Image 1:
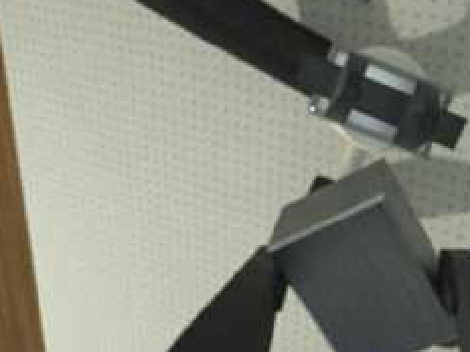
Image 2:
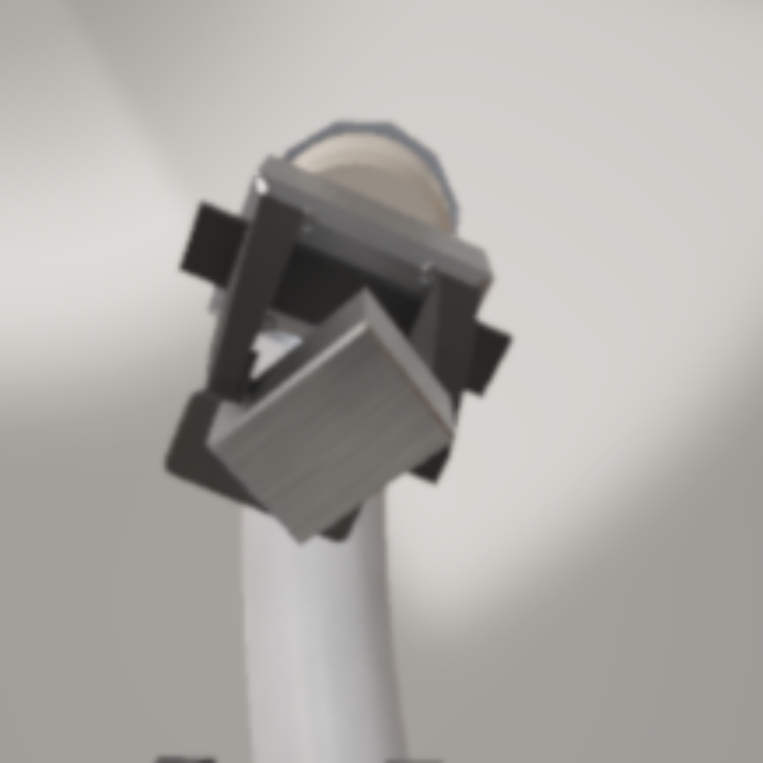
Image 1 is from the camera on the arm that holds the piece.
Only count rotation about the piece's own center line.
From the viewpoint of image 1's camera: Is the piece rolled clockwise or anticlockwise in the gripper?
Anticlockwise
